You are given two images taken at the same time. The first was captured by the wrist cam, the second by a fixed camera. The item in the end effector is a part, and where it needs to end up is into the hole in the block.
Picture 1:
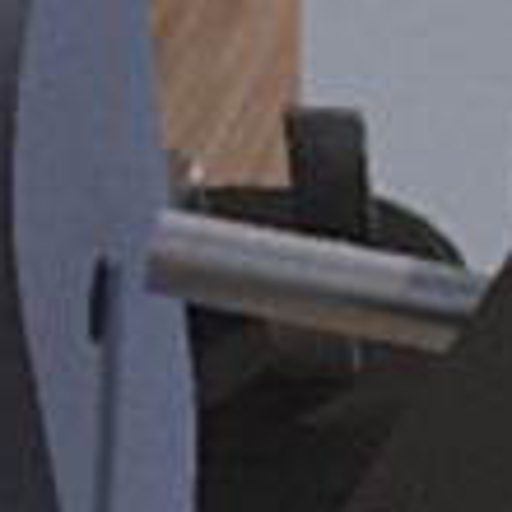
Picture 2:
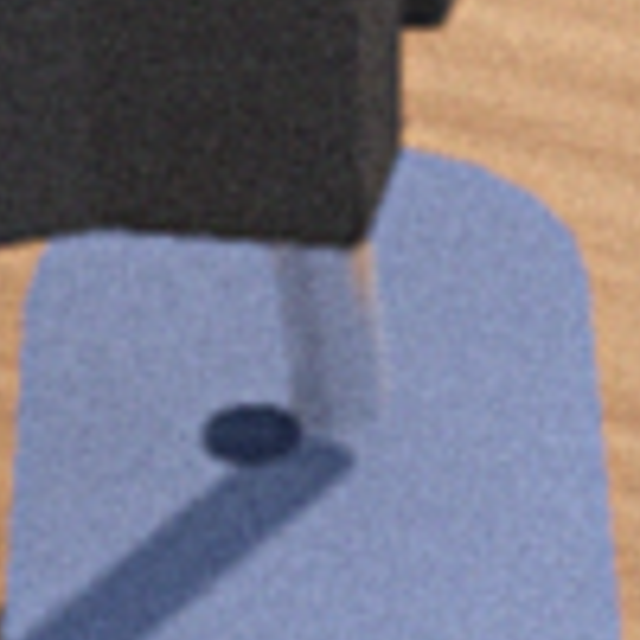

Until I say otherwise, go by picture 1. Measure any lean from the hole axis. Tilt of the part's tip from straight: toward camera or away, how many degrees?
Toward, 5.3°
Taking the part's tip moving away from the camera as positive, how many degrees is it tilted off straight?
-5.3°
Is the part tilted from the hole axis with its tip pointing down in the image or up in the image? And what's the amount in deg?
7.9° up
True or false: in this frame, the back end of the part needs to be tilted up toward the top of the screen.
True
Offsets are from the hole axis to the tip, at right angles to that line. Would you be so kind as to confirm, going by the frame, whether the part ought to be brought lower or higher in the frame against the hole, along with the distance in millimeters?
Lower, 2.8 mm
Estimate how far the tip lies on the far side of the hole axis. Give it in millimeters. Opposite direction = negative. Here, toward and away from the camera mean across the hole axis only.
2.9
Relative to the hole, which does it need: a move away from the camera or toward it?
toward
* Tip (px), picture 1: (154, 251)
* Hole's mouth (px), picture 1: (99, 302)
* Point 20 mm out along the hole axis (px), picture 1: (496, 325)
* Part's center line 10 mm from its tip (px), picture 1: (344, 288)
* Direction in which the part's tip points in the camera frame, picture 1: [-0.98, -0.20, -0.01]
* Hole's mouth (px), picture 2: (251, 434)
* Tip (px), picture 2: (339, 396)
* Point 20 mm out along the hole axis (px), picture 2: (221, 55)
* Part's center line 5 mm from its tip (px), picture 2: (330, 317)
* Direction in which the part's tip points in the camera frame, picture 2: [0.03, 0.68, 0.73]
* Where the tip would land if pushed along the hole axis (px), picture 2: (342, 433)
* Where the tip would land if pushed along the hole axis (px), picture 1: (115, 248)
